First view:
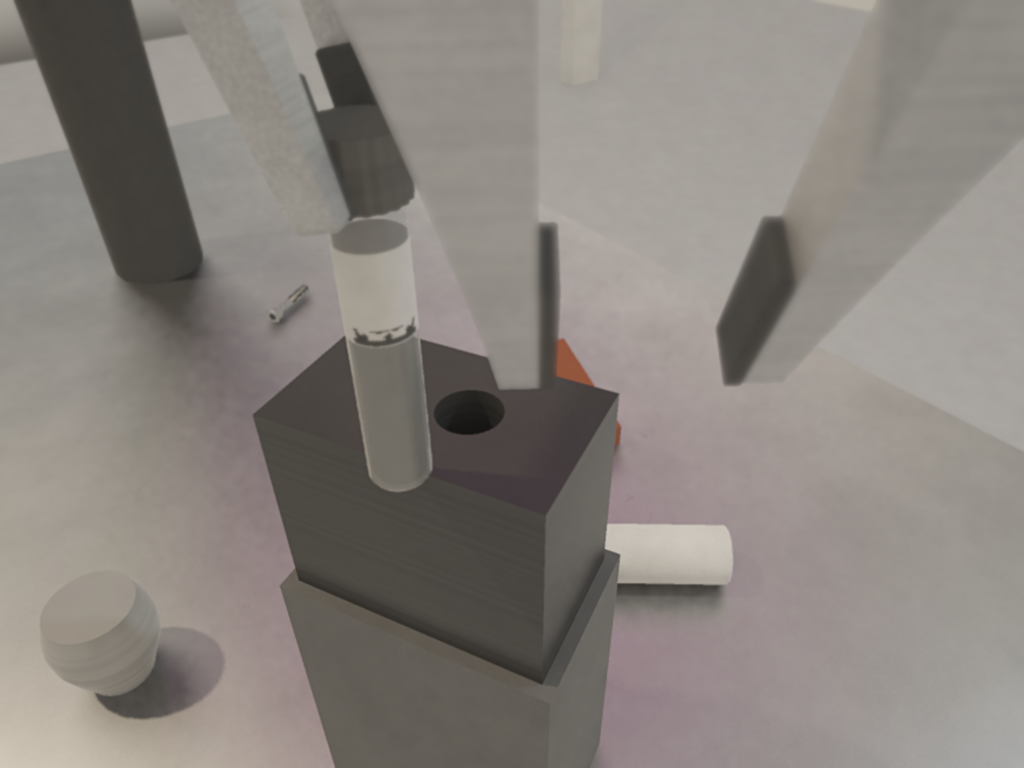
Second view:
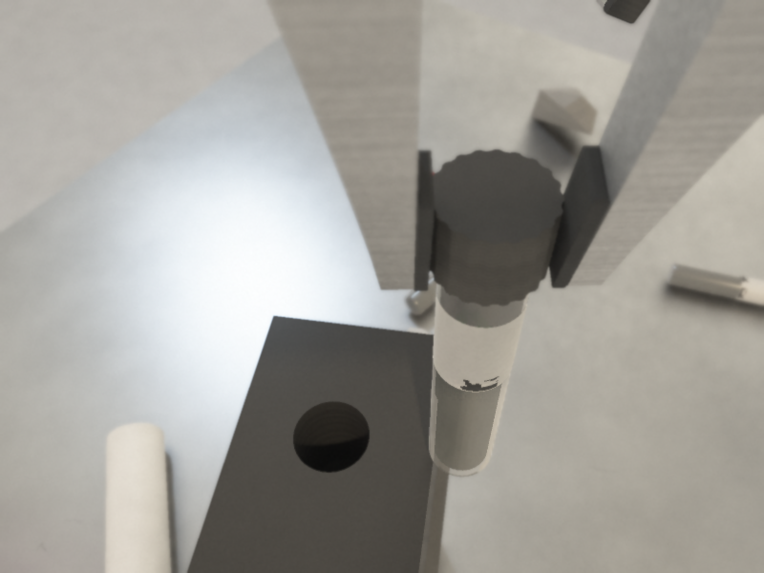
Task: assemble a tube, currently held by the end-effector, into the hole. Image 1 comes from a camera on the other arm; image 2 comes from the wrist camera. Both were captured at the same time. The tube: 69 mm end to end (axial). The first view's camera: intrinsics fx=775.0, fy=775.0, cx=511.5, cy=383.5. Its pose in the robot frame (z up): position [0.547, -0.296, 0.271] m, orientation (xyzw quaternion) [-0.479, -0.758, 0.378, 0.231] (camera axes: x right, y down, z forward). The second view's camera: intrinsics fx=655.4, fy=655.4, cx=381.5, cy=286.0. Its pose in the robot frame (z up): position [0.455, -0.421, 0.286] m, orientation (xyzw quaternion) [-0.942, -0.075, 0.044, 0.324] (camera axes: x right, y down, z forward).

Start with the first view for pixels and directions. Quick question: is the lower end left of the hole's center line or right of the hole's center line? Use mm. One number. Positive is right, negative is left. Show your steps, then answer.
Lower end at (401, 471), hole at (469, 411)
Gap along the axis ≈ 4.4 mm
Pushed straight in, it lands at (403, 487)
Its miss has a component of 72.4 px left
Scale that way ≈ 4.74 px/mm
Offset = 72.4 / 4.74 = 15.3 mm
Answer: -15.3
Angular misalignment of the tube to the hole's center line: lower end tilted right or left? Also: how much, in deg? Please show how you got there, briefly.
Lower end at (401, 471)
50 mm back along its center line: (370, 240)
If it were straight, that would be at (370, 240)
The difference has a component of 0.1 px left
At about 6.43 px/mm, that's 0.1 / 6.43 = 0.0 mm
Its upper end leans asin(0.0 / 50) = 0° that way
Answer: 0°
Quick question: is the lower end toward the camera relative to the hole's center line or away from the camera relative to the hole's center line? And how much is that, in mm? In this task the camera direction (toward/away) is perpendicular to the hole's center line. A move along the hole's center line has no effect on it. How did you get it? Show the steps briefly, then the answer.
The first view: lower end at (401, 471), hole at (469, 411)
The second view: lower end at (459, 448), hole at (331, 435)
Let g be the gap along the axis, d the offset away from the first view's camera, and s the offset to the right in the first view
s ≈ -15.3 mm
In the first view it looks -10.9 mm out along the axis: 0.77 g + 0.63 d + 0.04 s = -10.9
In the second view it looks 23.9 mm across the axis (right is positive): -0.99 d - 0.17 s = 23.9
Solving: g = 4.2 mm, d = -21.5 mm
Answer: 21.5 mm toward
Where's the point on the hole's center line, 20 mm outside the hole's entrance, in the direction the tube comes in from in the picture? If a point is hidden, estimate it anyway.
(465, 337)
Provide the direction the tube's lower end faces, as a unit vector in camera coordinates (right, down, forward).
[0.01, 0.79, 0.61]
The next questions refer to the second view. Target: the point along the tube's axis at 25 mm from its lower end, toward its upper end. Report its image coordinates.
(468, 384)
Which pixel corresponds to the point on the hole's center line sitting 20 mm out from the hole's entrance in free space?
(320, 387)
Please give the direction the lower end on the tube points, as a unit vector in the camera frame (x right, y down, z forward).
[0.03, 0.62, 0.79]
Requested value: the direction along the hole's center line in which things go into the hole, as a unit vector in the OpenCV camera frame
[0.03, 0.62, 0.79]
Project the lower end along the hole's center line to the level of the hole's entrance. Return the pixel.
(458, 457)
